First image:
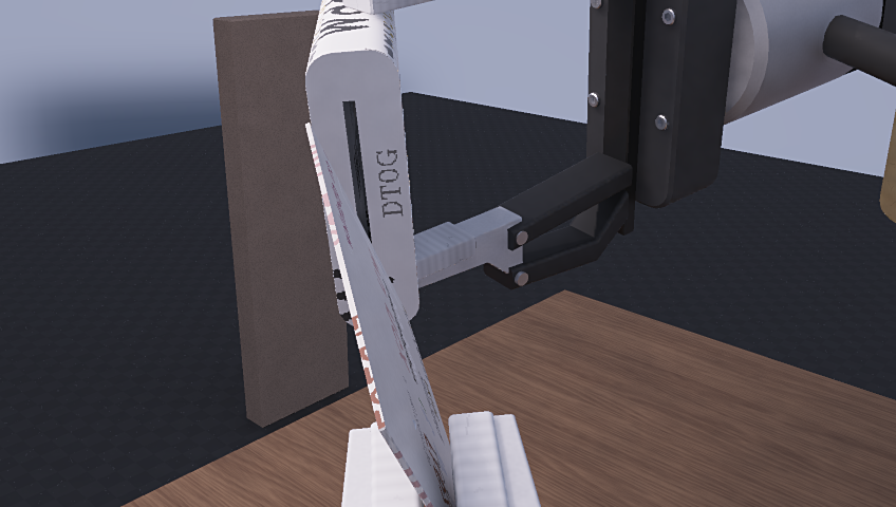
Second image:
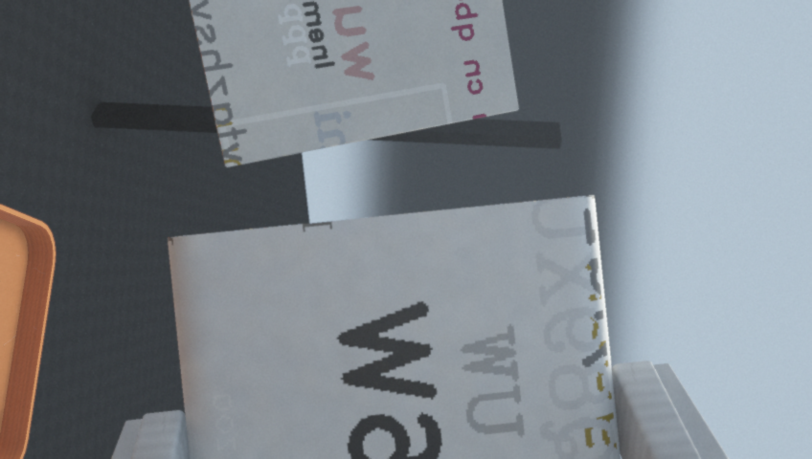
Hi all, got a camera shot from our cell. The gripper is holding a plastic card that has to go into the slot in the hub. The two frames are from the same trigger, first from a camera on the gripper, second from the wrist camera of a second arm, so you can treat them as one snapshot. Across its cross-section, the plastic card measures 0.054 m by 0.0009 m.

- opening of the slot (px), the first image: (362, 214)
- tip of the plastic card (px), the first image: (359, 225)
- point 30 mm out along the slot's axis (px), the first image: (360, 280)
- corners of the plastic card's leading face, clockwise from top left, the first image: (308, 129), (312, 127), (403, 306), (400, 307)
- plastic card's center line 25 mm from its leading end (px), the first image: (379, 291)
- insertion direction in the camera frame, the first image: [-0.08, -0.49, 0.87]
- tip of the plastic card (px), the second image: (380, 137)
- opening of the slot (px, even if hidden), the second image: (363, 219)
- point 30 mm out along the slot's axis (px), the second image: (346, 47)
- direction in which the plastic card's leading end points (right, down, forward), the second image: [0.18, 0.97, 0.16]
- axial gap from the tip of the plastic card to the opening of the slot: 14 mm
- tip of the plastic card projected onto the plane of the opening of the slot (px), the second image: (388, 216)
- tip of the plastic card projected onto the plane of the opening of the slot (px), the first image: (360, 197)

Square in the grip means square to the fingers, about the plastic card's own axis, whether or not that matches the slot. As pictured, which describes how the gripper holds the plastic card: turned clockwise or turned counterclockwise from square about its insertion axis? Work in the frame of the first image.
It's held turned counterclockwise from square.

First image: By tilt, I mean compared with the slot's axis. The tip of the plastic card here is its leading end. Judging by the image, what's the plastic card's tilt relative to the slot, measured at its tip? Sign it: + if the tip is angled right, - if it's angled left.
-10°

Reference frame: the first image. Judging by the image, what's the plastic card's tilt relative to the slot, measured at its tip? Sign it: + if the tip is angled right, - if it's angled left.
-10°

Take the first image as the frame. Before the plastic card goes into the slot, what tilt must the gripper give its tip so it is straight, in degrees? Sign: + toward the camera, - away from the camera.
-4°

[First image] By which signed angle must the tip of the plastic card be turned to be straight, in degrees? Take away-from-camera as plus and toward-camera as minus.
+4°

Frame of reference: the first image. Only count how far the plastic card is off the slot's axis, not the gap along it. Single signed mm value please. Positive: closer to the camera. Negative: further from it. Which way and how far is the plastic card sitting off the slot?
4

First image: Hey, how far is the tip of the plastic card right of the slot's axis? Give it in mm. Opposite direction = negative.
-1

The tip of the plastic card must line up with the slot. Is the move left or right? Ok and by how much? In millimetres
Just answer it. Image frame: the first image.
1 mm right

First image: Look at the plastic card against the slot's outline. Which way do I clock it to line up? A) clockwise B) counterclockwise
A

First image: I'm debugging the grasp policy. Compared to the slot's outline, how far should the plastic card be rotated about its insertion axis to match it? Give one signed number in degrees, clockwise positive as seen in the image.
17°

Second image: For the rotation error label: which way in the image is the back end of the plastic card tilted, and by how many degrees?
Left, 5°

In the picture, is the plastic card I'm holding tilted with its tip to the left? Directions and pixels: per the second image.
No

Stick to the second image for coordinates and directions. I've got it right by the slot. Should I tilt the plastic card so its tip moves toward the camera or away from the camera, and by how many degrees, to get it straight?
Tip toward the camera, 9°
